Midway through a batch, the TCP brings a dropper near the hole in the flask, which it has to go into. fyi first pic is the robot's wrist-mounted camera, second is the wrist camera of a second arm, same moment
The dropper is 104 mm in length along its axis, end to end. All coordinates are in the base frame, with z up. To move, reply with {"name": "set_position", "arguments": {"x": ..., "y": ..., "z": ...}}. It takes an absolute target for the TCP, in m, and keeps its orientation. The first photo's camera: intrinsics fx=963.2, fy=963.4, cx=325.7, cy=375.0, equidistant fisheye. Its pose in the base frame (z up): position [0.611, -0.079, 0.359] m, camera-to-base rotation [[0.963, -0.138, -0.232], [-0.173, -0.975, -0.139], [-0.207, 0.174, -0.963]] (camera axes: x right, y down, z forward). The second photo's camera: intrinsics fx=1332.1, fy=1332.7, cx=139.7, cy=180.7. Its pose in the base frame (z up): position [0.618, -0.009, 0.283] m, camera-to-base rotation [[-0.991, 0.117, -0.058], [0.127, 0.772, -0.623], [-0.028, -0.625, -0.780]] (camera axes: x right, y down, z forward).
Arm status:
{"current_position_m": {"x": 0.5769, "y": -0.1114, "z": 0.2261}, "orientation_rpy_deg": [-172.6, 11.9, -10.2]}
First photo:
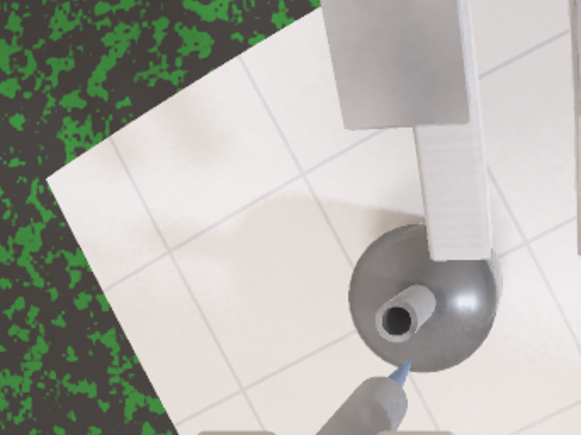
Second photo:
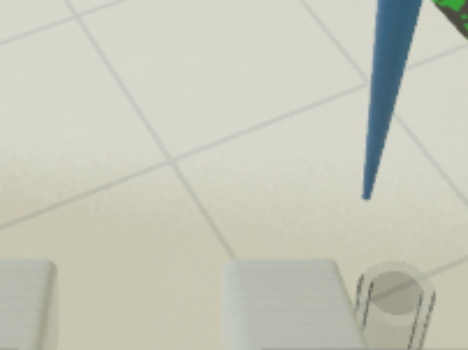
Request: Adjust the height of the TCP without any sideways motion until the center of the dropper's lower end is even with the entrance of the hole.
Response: {"name": "set_position", "arguments": {"x": 0.5769, "y": -0.1114, "z": 0.2163}}
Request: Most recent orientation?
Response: [-172.6, 11.9, -10.2]
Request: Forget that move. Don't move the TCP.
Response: {"name": "set_position", "arguments": {"x": 0.5769, "y": -0.1114, "z": 0.2261}}
